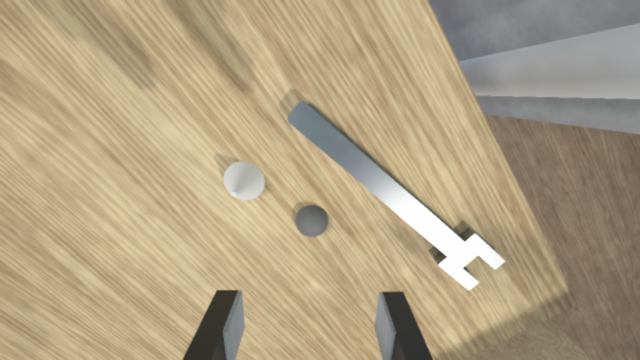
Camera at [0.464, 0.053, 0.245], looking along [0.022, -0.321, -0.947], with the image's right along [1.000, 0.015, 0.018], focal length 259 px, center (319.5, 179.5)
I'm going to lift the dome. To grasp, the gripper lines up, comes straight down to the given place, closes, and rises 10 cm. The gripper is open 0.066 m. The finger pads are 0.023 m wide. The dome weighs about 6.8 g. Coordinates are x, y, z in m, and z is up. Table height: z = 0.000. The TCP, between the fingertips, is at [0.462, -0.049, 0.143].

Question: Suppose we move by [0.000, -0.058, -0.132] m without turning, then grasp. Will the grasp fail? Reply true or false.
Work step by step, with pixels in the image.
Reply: Open fingertips: [280, 252] and [343, 253]
Their height above the table: 0.011 m
Way in: clear.
Between the pads: nothing. They close 0.008 m to the side of it.
Answer: true
